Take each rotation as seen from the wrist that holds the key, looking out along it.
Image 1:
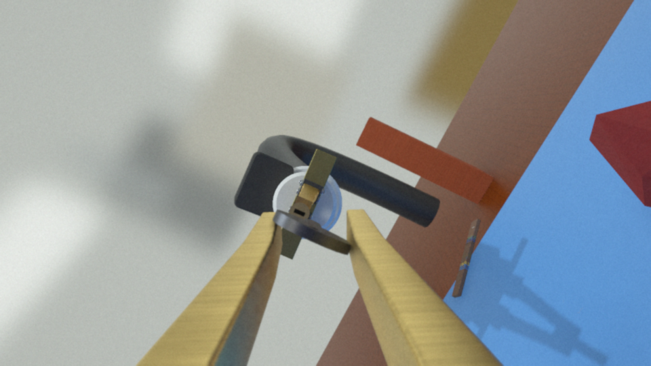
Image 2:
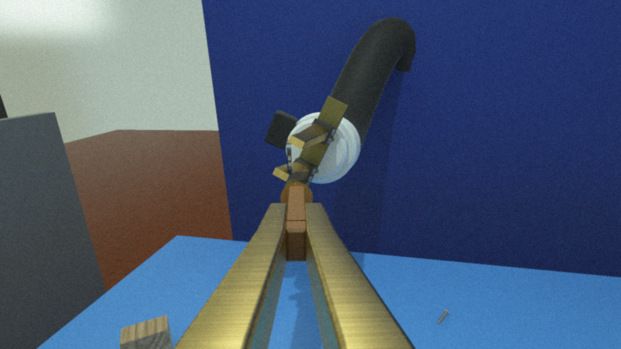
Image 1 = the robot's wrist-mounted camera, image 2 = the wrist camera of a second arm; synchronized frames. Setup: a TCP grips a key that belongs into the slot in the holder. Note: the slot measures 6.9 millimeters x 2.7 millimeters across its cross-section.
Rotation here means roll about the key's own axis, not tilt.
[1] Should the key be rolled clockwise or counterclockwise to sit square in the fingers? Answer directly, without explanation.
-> Counterclockwise
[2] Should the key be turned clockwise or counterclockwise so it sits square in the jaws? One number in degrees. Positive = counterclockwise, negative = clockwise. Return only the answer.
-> 27
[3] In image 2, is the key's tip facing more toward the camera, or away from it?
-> Toward
